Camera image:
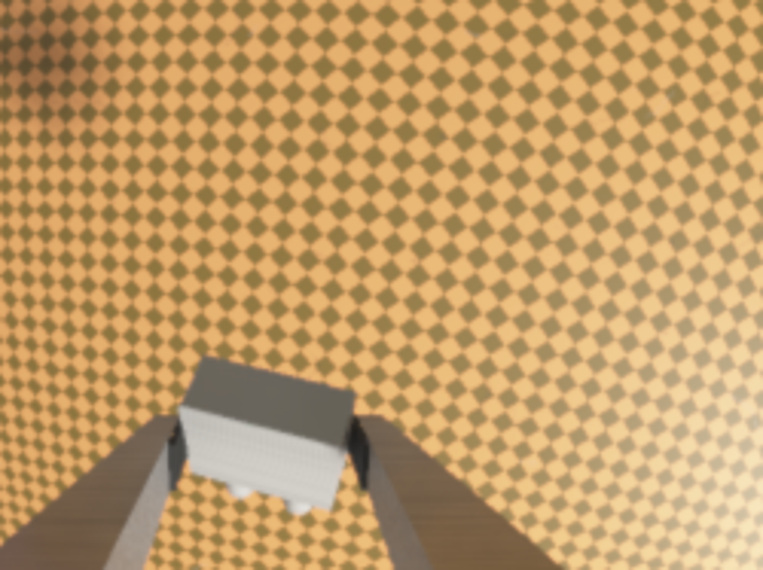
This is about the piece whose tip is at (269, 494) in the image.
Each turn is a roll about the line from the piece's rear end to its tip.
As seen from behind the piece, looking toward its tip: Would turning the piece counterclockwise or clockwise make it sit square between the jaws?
Counterclockwise
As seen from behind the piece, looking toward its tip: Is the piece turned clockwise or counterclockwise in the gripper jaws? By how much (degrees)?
Clockwise, 18°
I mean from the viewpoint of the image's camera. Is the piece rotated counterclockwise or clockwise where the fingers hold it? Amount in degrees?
Clockwise, 18°
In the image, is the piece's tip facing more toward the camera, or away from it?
Away
